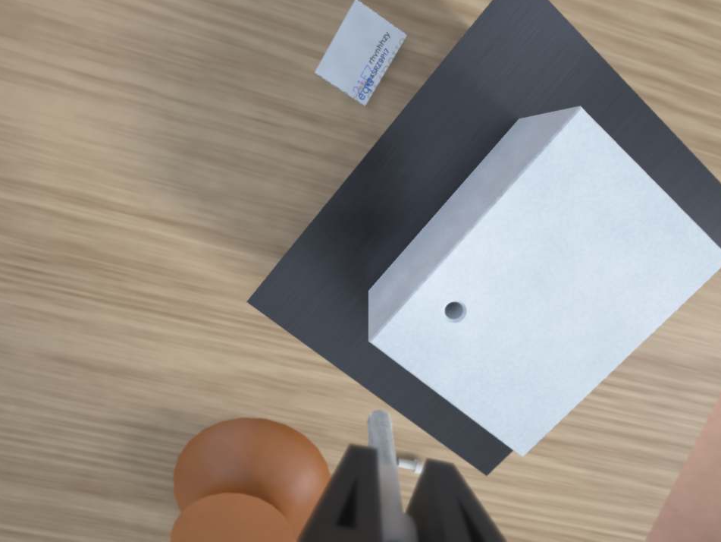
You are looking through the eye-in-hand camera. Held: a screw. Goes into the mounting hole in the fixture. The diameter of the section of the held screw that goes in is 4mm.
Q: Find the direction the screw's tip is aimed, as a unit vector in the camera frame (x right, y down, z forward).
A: [-0.06, -0.16, 0.99]
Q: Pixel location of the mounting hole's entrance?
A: (454, 311)
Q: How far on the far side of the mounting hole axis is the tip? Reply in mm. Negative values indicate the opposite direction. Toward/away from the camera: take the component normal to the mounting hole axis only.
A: 1.5
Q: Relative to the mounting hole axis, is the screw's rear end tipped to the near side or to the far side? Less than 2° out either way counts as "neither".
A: near side
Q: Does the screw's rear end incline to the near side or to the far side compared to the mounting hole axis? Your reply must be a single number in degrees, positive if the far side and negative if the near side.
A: -4
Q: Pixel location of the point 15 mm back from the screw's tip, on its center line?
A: (384, 489)
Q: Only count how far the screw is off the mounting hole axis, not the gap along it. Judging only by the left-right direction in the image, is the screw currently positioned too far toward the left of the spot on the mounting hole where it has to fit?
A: Yes
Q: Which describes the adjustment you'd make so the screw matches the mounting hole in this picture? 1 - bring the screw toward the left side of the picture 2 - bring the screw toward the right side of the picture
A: 2
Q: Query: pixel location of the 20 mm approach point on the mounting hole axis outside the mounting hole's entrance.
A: (477, 354)
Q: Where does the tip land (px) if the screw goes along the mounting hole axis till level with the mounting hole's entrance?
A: (375, 338)
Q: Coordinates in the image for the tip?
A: (379, 419)
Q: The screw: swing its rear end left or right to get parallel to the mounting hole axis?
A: left
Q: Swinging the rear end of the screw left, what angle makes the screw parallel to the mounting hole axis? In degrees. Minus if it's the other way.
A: 2
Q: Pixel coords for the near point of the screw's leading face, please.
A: (376, 409)
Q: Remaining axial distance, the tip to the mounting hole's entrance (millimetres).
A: 29.2 mm
